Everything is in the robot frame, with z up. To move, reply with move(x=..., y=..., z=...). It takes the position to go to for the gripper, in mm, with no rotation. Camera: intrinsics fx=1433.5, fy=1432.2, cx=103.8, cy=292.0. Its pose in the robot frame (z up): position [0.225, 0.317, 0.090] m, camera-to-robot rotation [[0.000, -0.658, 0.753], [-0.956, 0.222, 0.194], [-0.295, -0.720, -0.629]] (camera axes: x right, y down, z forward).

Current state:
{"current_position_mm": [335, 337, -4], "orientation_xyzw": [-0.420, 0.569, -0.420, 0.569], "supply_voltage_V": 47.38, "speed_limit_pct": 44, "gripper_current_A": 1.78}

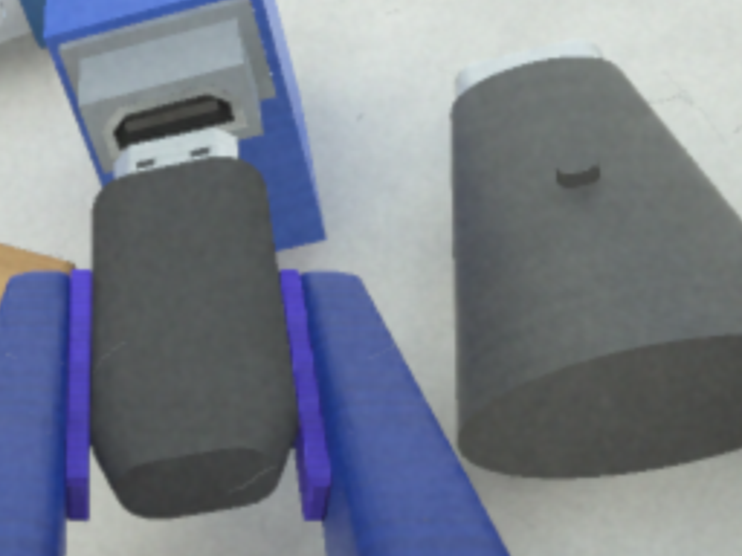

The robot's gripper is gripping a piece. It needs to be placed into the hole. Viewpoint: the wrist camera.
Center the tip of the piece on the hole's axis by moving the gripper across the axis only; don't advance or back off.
move(x=335, y=337, z=-4)
